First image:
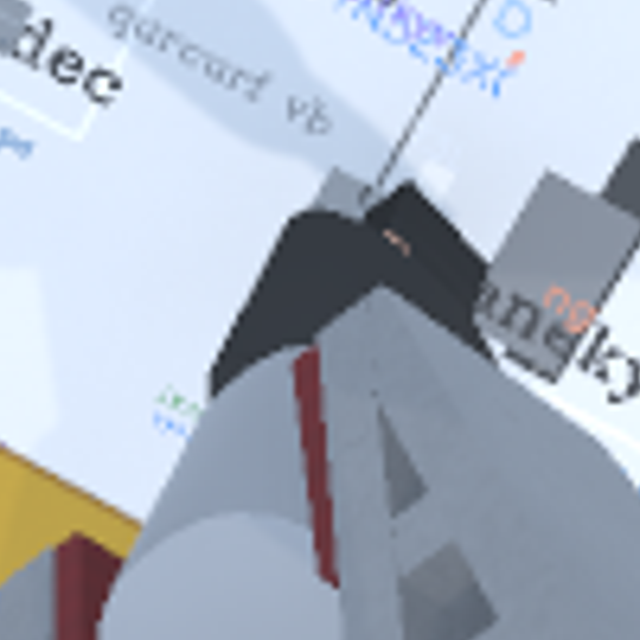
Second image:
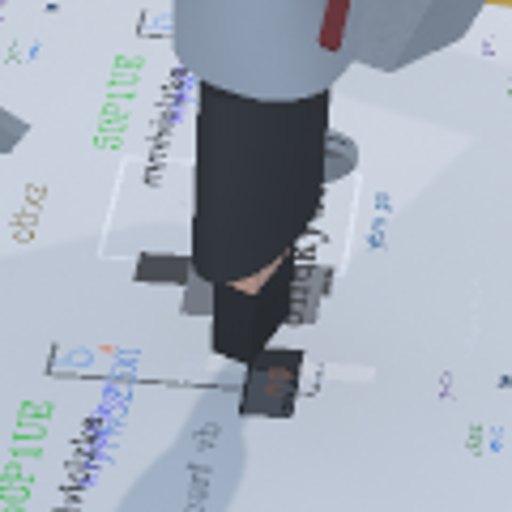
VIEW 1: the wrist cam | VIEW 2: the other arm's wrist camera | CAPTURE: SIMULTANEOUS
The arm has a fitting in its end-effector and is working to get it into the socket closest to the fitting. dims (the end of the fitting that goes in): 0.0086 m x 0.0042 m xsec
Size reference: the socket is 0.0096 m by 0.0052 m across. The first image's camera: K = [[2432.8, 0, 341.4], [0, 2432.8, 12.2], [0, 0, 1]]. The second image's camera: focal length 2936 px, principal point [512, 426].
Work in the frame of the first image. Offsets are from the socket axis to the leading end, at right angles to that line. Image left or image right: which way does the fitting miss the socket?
Image right
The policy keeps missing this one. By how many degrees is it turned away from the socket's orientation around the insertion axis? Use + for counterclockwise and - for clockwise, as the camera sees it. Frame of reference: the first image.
-19.7°
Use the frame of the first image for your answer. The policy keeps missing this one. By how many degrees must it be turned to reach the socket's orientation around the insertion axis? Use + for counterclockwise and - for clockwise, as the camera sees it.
19.7°
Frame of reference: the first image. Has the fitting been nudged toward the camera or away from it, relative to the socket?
Toward it
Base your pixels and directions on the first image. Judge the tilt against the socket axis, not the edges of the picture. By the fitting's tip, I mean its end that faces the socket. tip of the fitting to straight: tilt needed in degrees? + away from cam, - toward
+4.0°
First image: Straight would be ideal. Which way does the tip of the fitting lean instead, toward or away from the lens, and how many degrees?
Toward the lens, 4.0°
